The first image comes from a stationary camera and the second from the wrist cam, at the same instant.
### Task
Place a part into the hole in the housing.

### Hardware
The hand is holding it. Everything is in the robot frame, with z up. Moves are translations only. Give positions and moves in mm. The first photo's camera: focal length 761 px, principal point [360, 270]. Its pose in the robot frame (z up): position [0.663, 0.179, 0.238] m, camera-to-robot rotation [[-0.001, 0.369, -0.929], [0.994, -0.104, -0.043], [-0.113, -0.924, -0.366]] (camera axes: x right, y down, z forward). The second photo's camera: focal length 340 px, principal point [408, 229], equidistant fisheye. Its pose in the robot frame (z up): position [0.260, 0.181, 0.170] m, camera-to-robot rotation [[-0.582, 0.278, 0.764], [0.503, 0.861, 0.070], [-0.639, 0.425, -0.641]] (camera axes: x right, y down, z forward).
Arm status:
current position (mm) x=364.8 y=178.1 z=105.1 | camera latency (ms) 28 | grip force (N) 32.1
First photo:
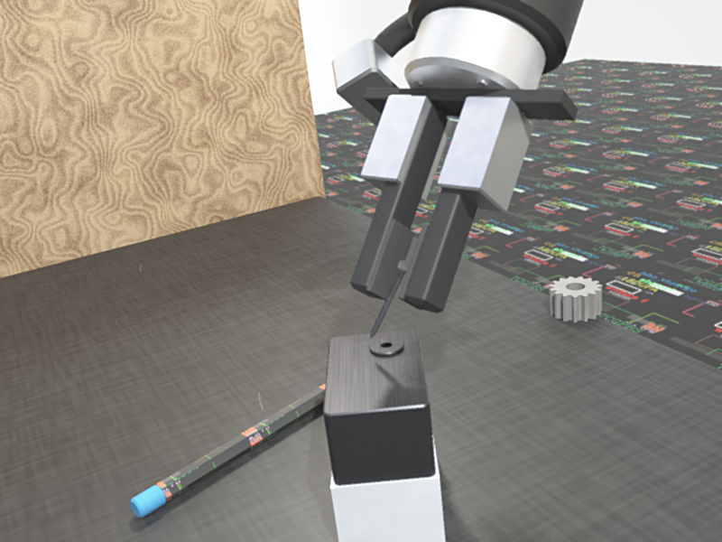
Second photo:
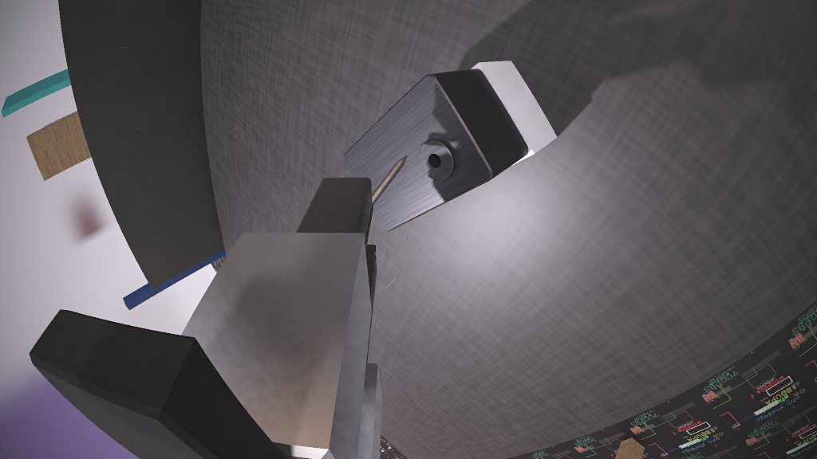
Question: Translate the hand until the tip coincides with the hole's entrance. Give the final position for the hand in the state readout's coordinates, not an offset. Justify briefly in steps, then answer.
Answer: Now at x=364.8 y=178.1 z=105.1
Move by x=-4.6 y=6.9 z=-6.6
x: 364.8 - 4.6 = 360.2
y: 178.1 + 6.9 = 185.0
z: 105.1 - 6.6 = 98.5
Answer: x=360.2 y=185.0 z=98.5
